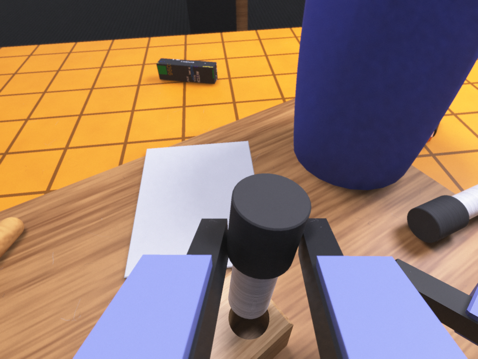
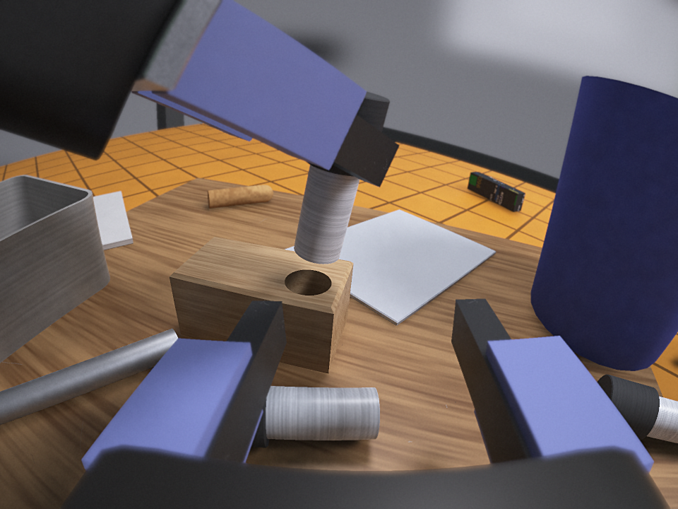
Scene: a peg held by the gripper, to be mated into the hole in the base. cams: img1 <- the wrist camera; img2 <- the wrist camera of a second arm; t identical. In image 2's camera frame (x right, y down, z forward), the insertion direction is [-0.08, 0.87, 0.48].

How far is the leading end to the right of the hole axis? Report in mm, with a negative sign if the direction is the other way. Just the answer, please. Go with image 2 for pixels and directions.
3.1

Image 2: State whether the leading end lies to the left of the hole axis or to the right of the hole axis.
right

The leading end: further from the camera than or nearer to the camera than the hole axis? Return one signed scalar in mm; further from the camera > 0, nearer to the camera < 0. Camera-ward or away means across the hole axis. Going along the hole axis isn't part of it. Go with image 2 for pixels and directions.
2.3

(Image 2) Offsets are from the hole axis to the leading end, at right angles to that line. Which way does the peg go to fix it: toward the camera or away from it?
Toward the camera, 2.3 mm.

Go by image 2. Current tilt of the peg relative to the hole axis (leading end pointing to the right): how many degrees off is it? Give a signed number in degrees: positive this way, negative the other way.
-8

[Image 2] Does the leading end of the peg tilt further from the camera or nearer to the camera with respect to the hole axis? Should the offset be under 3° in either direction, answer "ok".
ok

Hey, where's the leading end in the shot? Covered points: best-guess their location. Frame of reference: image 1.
(248,298)

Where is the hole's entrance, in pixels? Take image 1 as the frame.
(248,317)

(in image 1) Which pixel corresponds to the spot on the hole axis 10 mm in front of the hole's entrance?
(248,309)

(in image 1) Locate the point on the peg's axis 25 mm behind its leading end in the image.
(255,268)

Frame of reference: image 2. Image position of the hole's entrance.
(308,281)

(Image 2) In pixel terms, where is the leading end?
(316,251)

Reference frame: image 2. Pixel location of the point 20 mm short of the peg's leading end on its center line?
(326,208)

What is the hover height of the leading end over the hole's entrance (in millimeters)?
14.1

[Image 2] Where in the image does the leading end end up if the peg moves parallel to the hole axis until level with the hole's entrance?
(315,279)

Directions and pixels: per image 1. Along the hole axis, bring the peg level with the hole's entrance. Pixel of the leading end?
(248,309)
